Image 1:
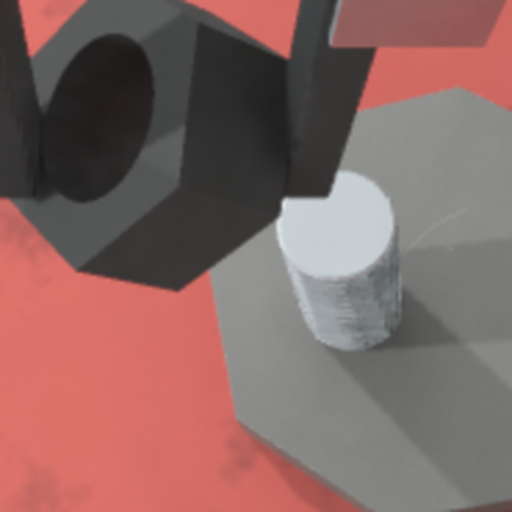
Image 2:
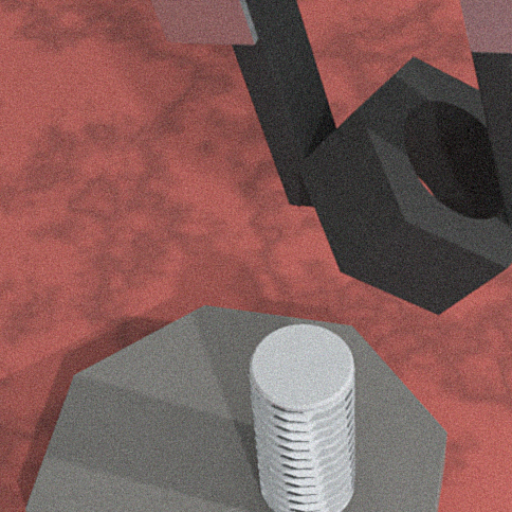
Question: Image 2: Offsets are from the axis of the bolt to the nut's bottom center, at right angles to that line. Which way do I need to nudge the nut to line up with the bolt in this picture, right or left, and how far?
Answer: Left, 19.3 mm
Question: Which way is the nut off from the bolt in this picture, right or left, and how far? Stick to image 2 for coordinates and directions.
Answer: Right, 19.3 mm
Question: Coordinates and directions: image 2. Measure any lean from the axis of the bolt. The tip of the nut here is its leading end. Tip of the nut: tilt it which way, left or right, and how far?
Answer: 34° to the right
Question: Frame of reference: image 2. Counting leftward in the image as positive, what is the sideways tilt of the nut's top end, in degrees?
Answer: -34°
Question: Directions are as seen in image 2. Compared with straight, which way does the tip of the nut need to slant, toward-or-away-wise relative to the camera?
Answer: Toward the camera
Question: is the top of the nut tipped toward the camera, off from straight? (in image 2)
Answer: yes
